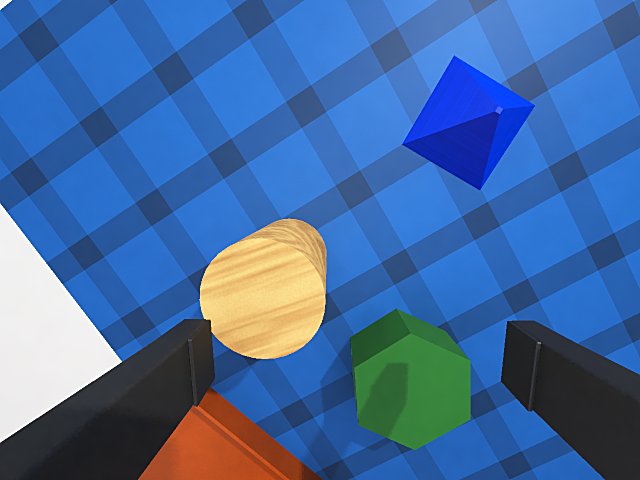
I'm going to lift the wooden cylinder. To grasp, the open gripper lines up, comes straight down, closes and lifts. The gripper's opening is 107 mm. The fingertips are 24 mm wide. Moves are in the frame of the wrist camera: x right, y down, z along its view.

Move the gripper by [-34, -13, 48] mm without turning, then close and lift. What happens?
It's held firmly, and lifts cleanly.

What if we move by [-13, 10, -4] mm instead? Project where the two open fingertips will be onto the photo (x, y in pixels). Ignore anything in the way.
[171, 379] and [472, 383]

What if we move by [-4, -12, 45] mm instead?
[237, 293] and [440, 293]

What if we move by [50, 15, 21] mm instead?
[340, 364] and [586, 366]

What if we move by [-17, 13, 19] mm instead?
[190, 361] and [435, 363]

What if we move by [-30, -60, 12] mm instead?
[151, 193] and [410, 191]

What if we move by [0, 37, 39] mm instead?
[241, 392] and [453, 394]

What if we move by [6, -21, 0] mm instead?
[228, 294] and [519, 294]

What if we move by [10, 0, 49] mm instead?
[265, 314] and [463, 315]
